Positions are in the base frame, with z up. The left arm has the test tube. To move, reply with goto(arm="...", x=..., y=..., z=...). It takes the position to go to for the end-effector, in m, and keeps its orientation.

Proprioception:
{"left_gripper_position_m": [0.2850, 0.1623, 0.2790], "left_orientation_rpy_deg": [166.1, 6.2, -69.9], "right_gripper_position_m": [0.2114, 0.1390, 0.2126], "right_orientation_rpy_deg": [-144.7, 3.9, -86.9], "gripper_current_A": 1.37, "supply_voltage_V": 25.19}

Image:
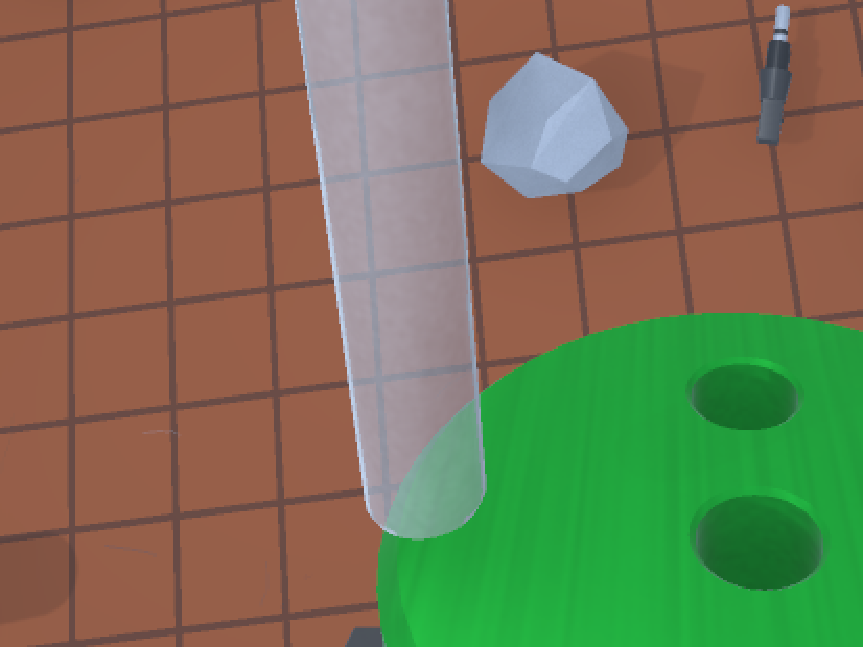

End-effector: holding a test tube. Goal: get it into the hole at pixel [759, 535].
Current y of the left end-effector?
0.1623
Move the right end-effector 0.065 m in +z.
goto(arm="right", x=0.2114, y=0.1390, z=0.2776)
